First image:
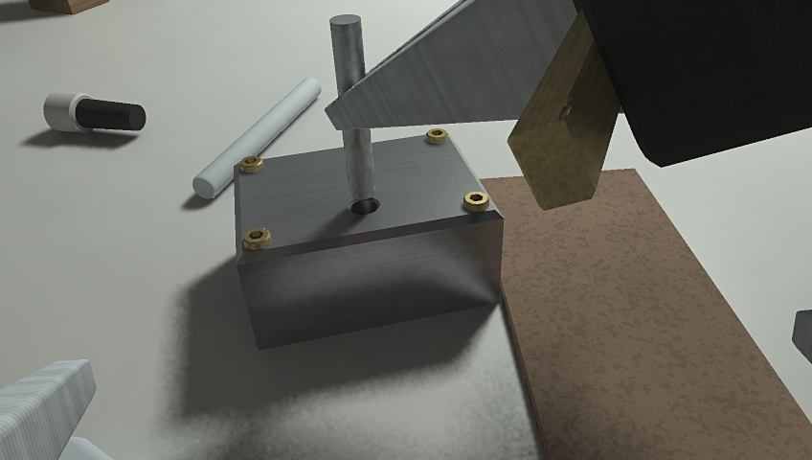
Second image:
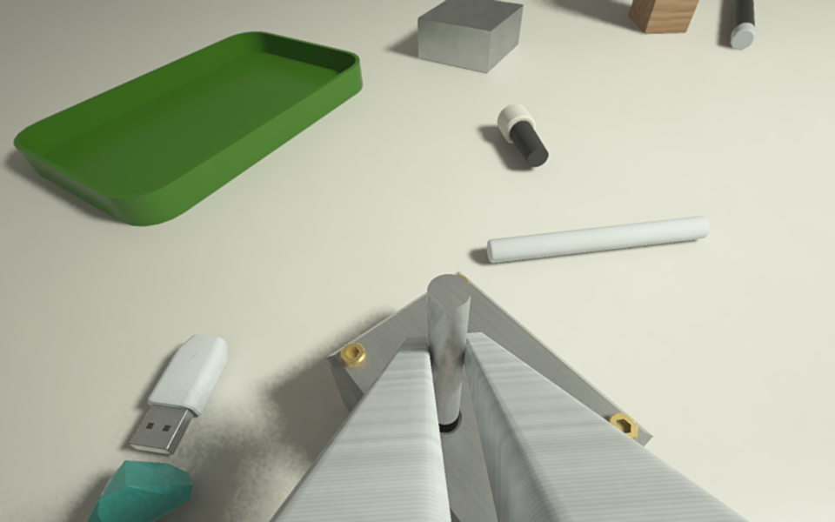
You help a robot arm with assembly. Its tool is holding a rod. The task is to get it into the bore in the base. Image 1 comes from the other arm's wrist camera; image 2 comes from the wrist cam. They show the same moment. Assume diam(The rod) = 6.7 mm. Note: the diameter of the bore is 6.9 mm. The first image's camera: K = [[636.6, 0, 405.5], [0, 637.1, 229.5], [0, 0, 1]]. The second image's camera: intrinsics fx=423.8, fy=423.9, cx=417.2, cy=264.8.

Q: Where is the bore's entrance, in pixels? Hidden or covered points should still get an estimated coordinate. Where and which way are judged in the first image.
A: (363, 205)
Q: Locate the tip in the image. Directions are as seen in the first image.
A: (362, 192)
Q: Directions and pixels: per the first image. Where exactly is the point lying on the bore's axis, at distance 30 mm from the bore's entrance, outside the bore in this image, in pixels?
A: (352, 96)
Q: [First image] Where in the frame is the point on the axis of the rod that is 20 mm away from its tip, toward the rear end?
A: (355, 120)
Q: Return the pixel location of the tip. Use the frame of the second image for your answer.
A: (444, 409)
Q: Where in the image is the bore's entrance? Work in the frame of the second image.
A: (444, 417)
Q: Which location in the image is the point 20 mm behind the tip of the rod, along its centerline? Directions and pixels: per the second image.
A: (446, 366)
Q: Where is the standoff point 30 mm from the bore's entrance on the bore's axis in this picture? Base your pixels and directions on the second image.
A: (446, 350)
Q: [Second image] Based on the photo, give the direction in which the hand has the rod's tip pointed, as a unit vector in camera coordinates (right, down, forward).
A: [0.03, 0.67, 0.74]
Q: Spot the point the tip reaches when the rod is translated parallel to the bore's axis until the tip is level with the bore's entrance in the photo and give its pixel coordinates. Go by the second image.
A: (444, 416)
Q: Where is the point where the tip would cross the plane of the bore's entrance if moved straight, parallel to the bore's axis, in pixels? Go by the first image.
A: (363, 205)
